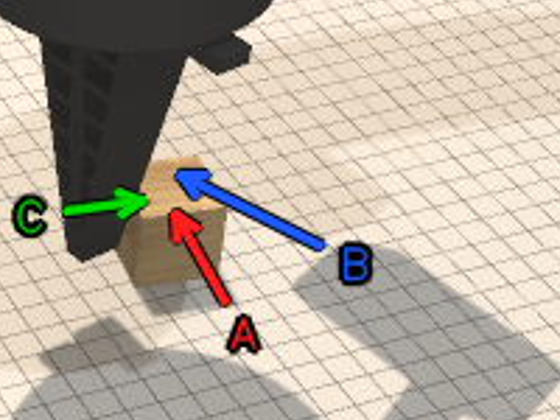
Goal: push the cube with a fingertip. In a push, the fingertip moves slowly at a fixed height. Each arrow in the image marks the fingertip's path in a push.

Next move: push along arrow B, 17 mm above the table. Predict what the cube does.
It slides, and turns counterclockwise by about 30° (seen from above).

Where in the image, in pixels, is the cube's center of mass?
(166, 221)

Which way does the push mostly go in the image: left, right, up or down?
left

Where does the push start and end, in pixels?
From (320, 245) to (180, 175)
